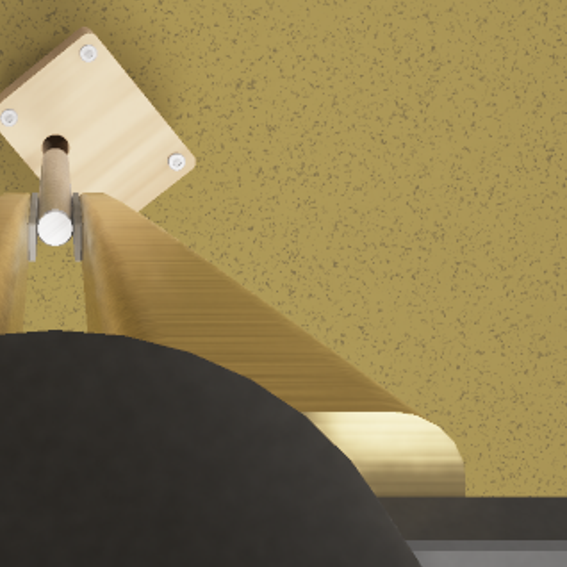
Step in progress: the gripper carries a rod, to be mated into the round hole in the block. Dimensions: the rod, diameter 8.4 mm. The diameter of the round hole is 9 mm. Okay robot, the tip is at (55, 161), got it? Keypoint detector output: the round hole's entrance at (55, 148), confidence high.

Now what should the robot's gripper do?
It's lined up and straight, so slide it straight in.
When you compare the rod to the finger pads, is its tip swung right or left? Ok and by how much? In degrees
0°
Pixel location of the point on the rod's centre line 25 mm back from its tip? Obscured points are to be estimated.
(55, 182)
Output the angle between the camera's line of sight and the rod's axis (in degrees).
13
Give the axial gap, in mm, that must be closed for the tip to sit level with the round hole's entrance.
Hard to tell when looking along the axis: roughly 0 to 24 mm. A look from the side would help.
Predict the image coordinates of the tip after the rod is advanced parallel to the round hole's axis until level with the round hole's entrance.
(55, 148)
